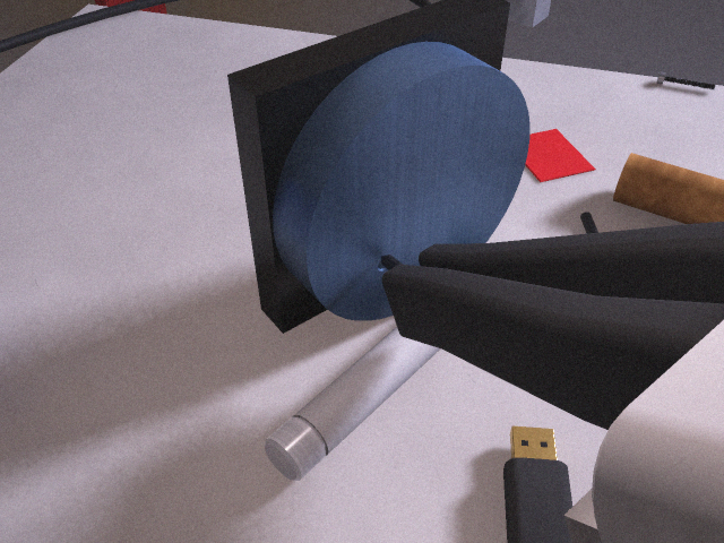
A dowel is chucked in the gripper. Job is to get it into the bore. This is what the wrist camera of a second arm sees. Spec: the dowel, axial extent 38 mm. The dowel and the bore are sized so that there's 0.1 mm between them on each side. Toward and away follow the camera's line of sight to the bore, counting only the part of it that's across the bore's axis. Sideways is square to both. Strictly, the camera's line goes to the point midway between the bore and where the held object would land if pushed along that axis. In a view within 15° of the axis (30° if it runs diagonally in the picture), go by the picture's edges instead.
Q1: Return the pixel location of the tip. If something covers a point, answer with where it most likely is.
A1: x=382, y=256

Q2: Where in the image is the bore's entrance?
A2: x=384, y=263

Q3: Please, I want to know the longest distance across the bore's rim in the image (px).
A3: 14 px

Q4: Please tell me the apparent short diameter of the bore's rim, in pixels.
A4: 8 px

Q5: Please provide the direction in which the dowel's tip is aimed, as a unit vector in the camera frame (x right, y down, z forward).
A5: [-0.60, -0.48, 0.64]

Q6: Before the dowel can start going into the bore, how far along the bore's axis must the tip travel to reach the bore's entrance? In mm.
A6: 0.2 mm

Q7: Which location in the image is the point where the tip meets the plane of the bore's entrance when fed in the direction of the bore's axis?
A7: x=381, y=256

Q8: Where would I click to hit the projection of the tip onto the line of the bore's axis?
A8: x=384, y=264

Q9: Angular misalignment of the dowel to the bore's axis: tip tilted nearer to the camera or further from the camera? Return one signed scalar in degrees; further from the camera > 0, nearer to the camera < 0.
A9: +5

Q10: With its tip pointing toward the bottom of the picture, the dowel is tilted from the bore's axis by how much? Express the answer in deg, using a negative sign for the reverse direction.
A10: +3

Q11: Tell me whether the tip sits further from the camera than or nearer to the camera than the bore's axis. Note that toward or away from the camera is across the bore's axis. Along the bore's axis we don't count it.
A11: nearer
